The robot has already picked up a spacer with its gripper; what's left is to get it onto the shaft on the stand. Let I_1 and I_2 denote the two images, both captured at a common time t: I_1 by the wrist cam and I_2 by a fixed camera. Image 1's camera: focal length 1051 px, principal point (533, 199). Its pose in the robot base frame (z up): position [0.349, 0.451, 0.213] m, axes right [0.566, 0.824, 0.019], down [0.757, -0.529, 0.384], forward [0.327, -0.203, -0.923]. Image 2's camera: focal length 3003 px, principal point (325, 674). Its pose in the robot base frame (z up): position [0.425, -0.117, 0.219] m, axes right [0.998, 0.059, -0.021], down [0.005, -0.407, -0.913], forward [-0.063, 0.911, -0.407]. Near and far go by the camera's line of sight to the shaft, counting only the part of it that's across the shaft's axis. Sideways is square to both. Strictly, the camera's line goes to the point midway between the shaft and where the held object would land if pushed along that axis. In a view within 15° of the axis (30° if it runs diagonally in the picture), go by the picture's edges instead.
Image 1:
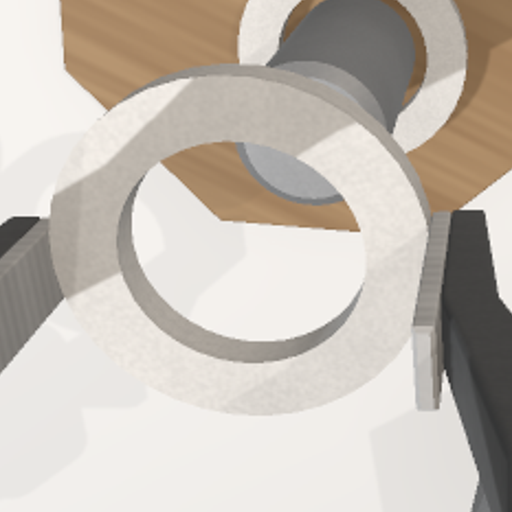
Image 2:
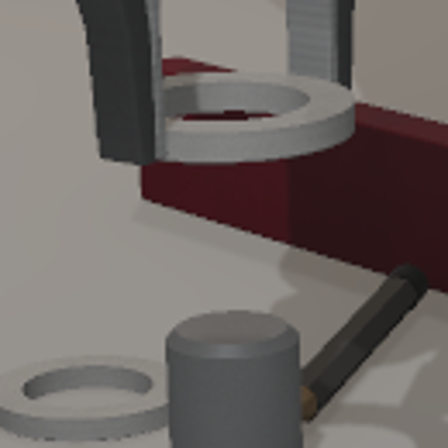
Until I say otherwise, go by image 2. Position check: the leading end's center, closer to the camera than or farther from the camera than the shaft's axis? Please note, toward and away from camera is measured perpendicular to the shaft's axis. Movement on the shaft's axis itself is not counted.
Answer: Closer

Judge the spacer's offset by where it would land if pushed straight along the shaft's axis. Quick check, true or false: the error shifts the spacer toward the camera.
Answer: True
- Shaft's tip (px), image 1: (308, 139)
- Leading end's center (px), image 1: (252, 238)
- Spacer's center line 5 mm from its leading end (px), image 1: (242, 256)
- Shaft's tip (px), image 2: (232, 327)
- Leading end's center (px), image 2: (225, 131)
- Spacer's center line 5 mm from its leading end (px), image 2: (224, 102)
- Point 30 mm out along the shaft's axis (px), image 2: (226, 161)
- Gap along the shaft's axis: 36 mm
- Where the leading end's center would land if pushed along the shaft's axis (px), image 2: (232, 328)
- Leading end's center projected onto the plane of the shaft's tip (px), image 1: (304, 142)
